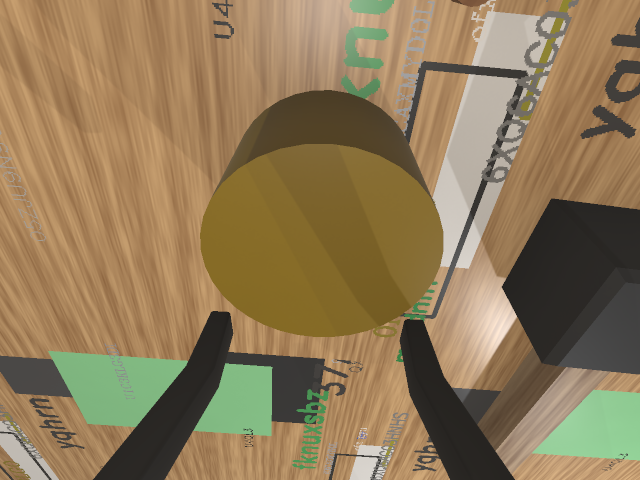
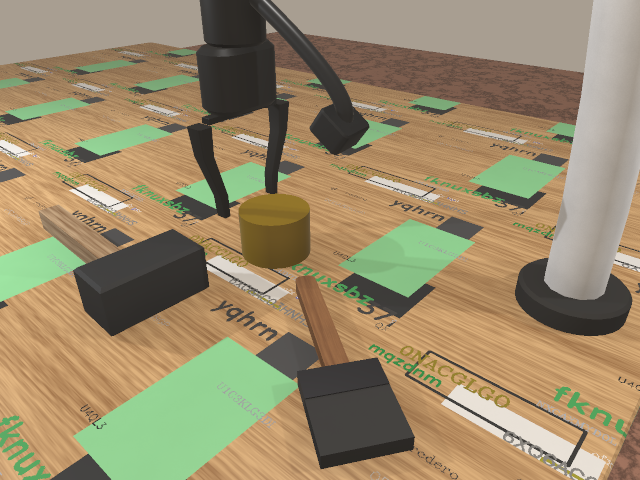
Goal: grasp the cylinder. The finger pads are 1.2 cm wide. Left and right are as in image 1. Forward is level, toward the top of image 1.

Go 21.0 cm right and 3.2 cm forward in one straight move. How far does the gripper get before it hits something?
About 1.2 cm
